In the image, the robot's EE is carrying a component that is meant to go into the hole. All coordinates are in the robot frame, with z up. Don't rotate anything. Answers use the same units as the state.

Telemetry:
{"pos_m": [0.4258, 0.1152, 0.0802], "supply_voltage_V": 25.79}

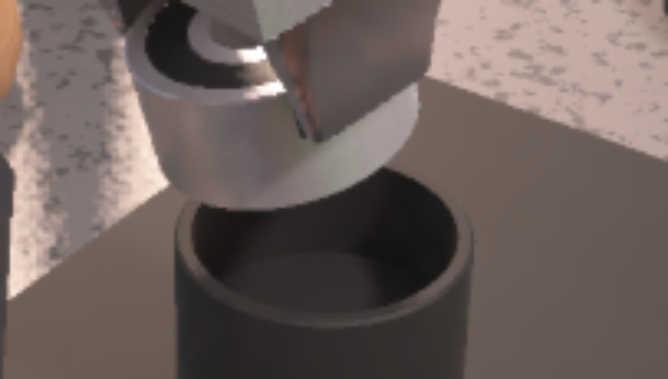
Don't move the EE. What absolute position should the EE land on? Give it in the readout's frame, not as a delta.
[0.4258, 0.1152, 0.0802]
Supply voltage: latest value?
25.79 V
